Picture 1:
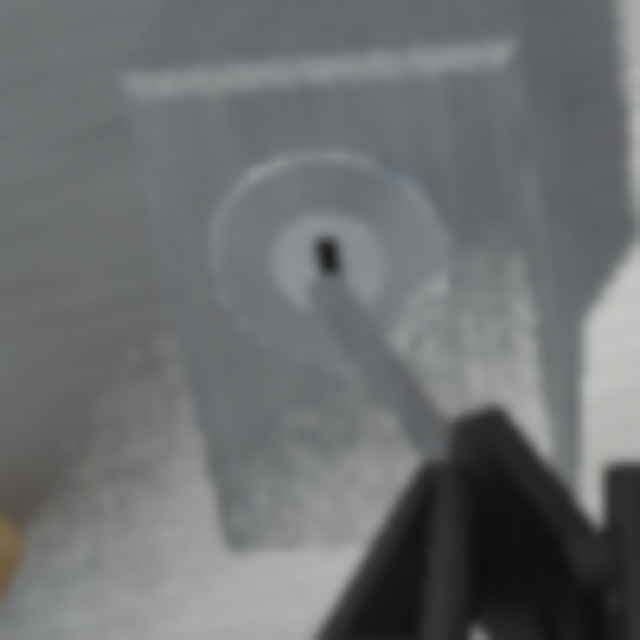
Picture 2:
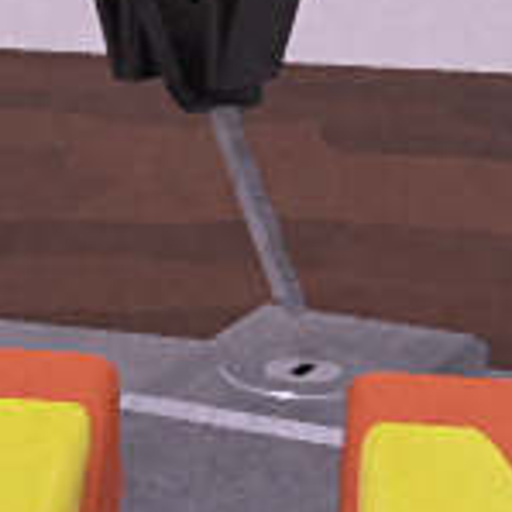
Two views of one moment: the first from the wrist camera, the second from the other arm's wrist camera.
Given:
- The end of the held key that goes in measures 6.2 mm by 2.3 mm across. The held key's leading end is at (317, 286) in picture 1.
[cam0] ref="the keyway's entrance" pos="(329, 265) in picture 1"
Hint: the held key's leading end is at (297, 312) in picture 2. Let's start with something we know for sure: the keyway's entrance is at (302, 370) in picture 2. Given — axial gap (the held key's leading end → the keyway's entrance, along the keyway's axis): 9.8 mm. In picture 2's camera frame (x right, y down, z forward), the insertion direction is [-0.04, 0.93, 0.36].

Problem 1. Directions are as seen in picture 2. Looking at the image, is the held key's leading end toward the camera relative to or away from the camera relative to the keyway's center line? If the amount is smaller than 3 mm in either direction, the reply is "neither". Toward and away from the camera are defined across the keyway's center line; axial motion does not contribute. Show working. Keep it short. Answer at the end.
Picture 2: leading end at (297, 312), keyway at (302, 370)
Picture 1: leading end at (317, 286), keyway at (329, 265)
Let g be the gap along the axis, d the offset away from picture 2's camera, and s the offset to the right in picture 2
s ≈ -1.3 mm
In picture 2 it looks 8.7 mm out along the axis: 0.95 g + 0.3 d = 8.7
In picture 1 it looks -0.6 mm across the axis (right is positive): 0.69 d - 0.72 s = -0.6
Solving: g = 9.9 mm, d = -2.2 mm
Answer: neither
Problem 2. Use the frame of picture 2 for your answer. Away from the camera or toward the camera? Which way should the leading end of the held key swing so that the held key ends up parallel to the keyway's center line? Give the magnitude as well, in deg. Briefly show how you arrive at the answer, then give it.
If it were straight, the held key would be seen about 74° from end-on
It's seen about 97° from end-on
Its back end leans 97 - 74 = 23° away from the camera, so its leading end points toward the camera
Answer: away, 23°
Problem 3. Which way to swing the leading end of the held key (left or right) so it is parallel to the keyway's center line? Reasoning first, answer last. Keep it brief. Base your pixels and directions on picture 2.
Leading end at (297, 312)
30 mm back along its center line: (231, 130)
If it were straight, that would be at (307, 117)
The difference has a component of 77.0 px left
At about 6.61 px/mm, that's 77.0 / 6.61 = 11.6 mm
Its back end leans asin(11.6 / 30) = 23° that way, so its leading end points right
Answer: left
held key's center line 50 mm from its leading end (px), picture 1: (555, 610)
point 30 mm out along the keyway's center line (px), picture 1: (286, 413)
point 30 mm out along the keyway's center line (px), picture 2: (312, 180)
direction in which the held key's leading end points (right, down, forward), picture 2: [0.34, 0.94, -0.04]
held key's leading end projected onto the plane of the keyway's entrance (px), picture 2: (293, 374)
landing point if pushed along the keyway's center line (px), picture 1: (330, 243)
